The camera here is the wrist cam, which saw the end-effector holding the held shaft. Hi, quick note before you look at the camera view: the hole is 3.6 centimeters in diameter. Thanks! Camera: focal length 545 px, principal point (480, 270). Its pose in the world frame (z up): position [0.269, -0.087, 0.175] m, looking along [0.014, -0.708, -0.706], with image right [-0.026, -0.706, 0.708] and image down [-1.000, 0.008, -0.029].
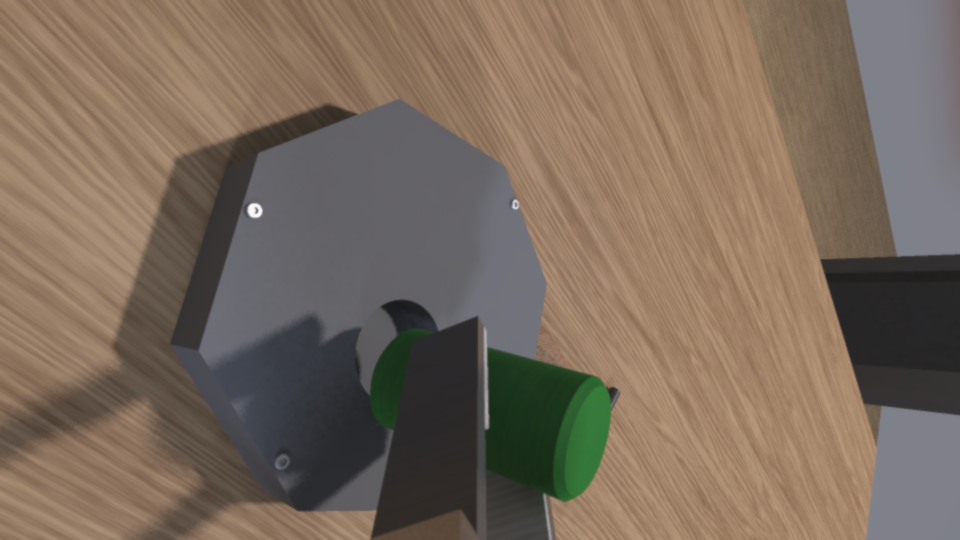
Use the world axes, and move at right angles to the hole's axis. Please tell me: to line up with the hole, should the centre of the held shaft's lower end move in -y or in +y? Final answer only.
-y

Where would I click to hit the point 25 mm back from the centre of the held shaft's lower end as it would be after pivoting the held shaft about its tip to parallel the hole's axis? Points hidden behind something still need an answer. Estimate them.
(456, 386)

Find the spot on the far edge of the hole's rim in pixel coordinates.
(440, 358)

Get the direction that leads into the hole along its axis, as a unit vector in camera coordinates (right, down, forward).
[-0.71, 0.03, 0.71]

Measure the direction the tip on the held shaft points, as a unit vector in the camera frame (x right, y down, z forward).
[-0.82, -0.14, 0.55]

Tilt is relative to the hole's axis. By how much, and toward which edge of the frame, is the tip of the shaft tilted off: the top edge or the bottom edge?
7.1° toward the top edge

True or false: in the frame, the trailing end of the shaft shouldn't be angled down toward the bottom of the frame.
True

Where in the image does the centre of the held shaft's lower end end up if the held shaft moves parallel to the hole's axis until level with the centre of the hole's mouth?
(380, 372)

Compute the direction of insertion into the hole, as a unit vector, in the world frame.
[0.00, 0.00, -1.00]

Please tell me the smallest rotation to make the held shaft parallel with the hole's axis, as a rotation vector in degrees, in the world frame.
[-11, 10, 0]

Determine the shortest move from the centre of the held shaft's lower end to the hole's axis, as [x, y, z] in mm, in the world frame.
[5.8, -8.4, 0.0]

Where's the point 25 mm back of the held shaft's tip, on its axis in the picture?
(466, 398)

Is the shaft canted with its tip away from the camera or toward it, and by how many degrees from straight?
Tip toward the camera, 13.0°

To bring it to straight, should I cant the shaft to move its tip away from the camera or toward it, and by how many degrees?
Tip away from the camera, 13.0°

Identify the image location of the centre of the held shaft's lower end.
(402, 376)

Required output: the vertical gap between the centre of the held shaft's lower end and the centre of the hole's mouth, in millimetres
11.8

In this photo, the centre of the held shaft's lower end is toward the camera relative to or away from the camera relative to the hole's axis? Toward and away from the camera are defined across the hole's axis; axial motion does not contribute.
toward

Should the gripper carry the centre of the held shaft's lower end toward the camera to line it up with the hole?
no

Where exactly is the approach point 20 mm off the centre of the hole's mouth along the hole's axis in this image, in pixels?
(439, 357)

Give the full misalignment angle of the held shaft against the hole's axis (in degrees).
14.7
